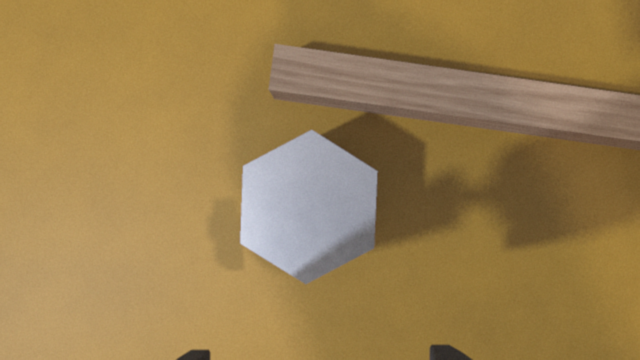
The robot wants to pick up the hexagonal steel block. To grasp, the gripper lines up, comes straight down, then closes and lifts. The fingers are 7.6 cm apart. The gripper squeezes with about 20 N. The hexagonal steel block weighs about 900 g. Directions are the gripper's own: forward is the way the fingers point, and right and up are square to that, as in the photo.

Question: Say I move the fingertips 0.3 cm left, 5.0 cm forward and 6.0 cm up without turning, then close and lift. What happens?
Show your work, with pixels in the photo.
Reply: Open fingertips: [232, 183] and [388, 181]
Their height above the table: 2.1 cm
Way in: clear.
The fingers overlap it by 1.8 cm from their tips.
Width at the pads: 5.8 cm
Once gripped, the pads press on it head-on.
Weight: about 900 g
Center of mass: [309, 203], 1.1 cm horizontally from the middle of where it's gripped
The pads can hold that.
Answer: It's held firmly, and lifts cleanly.

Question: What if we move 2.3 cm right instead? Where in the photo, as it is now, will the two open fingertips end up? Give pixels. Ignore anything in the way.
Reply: [276, 359] and [494, 354]

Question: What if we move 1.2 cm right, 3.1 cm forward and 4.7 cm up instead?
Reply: [258, 213] and [433, 210]

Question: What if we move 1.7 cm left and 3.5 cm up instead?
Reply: [159, 259] and [379, 255]

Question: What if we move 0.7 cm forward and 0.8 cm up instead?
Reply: [215, 328] and [422, 324]

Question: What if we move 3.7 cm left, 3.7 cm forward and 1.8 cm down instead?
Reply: [154, 359] and [323, 355]

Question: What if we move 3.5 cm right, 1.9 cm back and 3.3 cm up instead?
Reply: [307, 279] and [567, 274]

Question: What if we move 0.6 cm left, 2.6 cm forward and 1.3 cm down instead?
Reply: [216, 358] and [397, 354]
